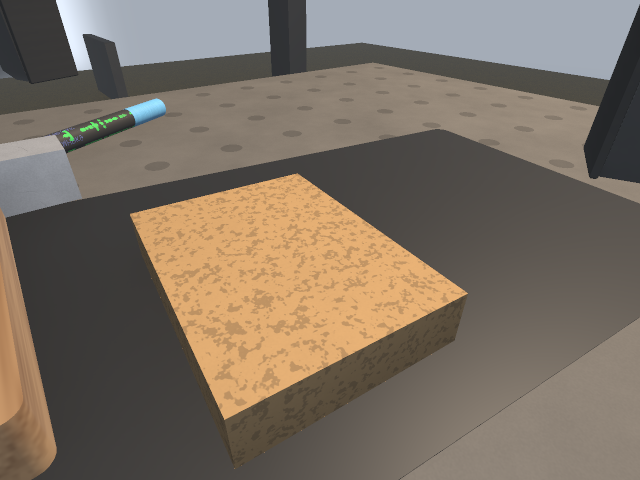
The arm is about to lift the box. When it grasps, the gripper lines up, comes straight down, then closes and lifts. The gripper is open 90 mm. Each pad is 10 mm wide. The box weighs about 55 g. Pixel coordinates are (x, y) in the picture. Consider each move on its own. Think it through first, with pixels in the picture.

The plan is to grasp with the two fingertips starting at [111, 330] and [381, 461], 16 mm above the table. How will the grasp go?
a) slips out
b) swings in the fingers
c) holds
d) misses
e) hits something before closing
Way in: clear.
The fingers overlap it by 7 mm from their tips.
They meet a corner or a slope.
That's too steep for friction to hold.
Answer: a

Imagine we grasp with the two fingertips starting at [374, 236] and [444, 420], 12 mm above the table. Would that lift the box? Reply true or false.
Way in: clear.
The fingers overlap it by 11 mm from their tips.
They meet a corner or a slope.
That's too steep for friction to hold.
Answer: false
